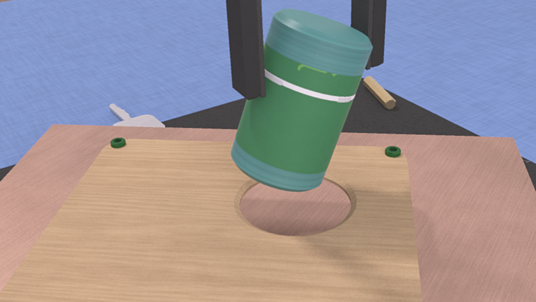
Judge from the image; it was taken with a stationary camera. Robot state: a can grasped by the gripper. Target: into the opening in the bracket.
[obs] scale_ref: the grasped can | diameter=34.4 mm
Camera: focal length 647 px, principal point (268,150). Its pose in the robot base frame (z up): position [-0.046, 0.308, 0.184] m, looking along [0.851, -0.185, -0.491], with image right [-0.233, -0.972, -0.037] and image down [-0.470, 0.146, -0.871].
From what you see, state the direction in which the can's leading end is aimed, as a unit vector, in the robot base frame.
[-0.04, 0.35, -0.94]
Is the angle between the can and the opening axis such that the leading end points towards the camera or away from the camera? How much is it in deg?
towards, 7°
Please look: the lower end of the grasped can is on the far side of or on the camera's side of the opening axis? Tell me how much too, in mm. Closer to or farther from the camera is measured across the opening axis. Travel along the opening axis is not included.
far side, 2.0 mm
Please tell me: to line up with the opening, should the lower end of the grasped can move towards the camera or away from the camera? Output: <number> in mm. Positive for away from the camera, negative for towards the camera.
-2.0
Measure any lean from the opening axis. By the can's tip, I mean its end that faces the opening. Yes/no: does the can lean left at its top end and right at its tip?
no
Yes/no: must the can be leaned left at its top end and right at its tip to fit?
yes
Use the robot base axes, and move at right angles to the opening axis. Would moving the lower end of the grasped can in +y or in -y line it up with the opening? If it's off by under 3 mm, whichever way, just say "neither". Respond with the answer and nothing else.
-y
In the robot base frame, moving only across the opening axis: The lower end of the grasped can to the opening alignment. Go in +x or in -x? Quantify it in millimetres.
-x, 3.6 mm
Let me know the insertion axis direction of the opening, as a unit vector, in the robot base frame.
[0.00, 0.00, -1.00]
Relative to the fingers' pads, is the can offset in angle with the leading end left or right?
left
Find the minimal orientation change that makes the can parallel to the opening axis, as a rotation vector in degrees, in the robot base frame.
[-20, -2, 0]
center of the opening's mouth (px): (295,199)
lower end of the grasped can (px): (275,170)
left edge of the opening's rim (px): (239,200)
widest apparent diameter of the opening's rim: 111 px
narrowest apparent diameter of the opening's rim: 62 px
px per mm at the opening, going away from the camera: 1.5
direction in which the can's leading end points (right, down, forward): [-0.30, 0.88, 0.36]
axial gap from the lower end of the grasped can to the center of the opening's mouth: 11.3 mm
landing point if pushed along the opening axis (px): (276,196)
